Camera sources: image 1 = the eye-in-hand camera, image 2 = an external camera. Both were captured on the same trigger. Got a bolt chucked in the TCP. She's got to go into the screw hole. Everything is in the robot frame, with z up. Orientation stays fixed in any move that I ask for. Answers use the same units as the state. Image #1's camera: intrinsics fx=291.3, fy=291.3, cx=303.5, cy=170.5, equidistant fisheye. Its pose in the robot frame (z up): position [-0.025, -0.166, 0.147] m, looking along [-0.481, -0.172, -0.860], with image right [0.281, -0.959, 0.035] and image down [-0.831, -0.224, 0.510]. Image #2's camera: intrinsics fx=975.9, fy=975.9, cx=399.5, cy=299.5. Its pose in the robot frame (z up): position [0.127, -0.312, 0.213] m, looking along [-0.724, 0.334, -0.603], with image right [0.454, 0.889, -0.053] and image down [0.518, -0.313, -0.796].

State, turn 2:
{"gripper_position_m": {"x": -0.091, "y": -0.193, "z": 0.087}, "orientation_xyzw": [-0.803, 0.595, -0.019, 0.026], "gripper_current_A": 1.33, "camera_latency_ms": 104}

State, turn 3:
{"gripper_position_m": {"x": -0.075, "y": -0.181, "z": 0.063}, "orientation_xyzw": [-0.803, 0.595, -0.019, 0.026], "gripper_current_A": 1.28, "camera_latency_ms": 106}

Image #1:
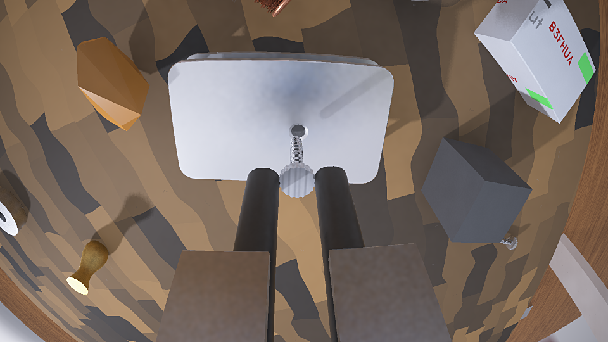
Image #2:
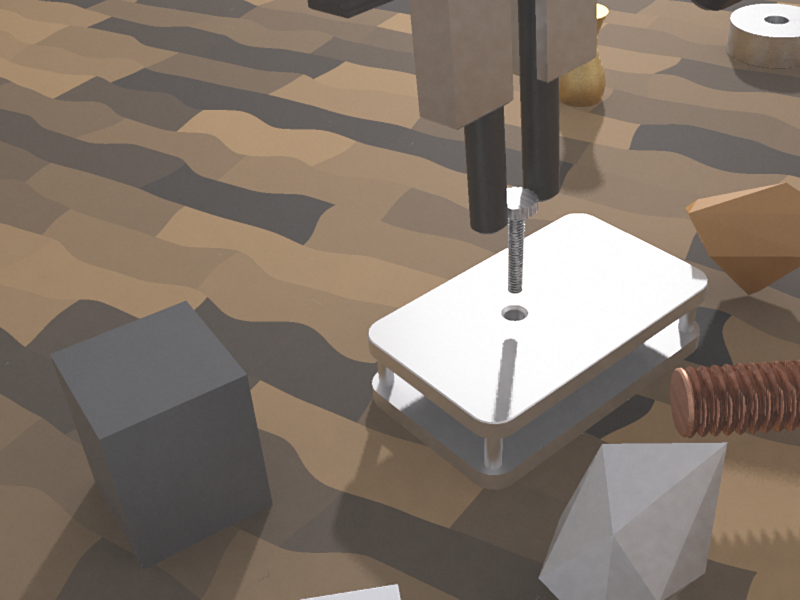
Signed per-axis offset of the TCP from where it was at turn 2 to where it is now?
{"x": 0.016, "y": 0.012, "z": -0.024}

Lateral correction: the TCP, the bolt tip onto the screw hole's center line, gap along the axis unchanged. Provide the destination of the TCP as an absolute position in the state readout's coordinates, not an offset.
{"x": -0.074, "y": -0.182, "z": 0.063}

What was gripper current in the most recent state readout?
1.28 A
